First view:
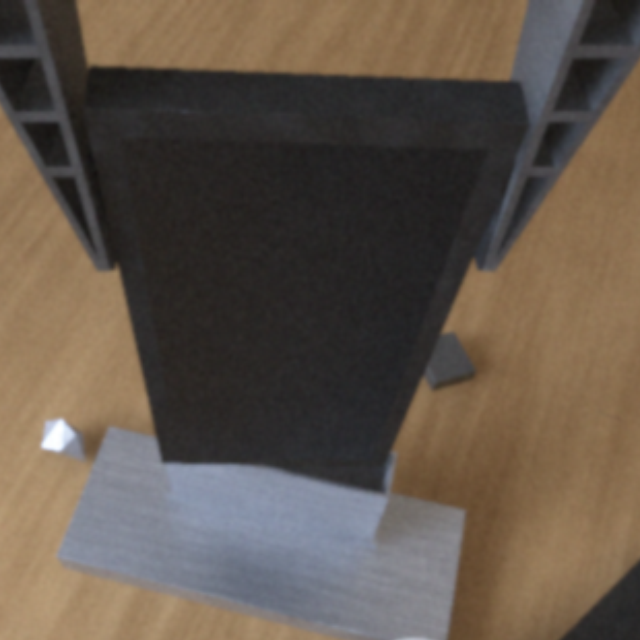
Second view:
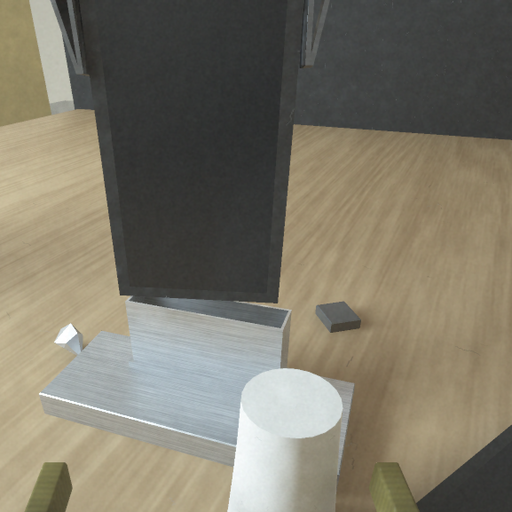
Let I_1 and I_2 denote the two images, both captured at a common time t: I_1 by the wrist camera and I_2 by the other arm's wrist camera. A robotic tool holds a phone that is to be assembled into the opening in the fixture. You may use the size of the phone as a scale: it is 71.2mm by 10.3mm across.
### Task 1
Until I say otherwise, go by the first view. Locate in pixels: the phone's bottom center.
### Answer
[273, 451]

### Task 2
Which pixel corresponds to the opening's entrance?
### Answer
[279, 448]

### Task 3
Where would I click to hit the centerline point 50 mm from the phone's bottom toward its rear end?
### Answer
[282, 360]

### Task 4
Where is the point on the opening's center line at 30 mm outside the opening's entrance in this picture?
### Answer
[282, 400]

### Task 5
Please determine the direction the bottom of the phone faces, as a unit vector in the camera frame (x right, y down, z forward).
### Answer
[-0.04, 0.41, 0.91]

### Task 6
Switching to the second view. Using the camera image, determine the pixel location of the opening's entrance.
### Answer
[206, 305]

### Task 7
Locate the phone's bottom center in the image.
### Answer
[199, 293]

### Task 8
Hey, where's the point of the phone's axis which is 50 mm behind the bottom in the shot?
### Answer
[196, 184]

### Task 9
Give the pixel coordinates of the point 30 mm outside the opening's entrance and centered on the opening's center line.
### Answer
[204, 248]

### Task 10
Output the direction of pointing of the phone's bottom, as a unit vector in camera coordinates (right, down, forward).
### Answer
[0.01, 0.83, 0.56]

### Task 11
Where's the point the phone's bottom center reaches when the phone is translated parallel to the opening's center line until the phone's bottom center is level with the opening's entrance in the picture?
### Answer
[199, 313]

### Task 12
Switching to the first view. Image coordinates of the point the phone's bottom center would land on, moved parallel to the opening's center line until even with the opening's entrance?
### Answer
[272, 466]

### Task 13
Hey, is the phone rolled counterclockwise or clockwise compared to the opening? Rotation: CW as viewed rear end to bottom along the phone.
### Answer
Counterclockwise

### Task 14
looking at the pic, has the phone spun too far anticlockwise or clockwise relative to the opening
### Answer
anticlockwise

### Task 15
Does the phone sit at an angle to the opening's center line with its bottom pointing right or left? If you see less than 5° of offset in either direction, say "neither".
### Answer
neither

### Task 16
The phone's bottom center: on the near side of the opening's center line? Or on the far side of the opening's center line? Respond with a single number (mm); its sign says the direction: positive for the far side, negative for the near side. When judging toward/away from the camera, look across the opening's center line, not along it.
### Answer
-7.1

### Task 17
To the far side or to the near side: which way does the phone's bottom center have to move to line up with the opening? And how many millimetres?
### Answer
Far side, 7.1 mm

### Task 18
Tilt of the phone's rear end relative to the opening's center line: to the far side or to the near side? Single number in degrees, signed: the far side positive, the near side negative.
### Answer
-1

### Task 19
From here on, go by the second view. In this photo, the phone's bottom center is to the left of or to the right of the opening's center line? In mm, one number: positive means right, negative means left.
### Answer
-3.2

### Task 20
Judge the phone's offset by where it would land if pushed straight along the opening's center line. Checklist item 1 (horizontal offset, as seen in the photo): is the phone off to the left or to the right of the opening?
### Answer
Left
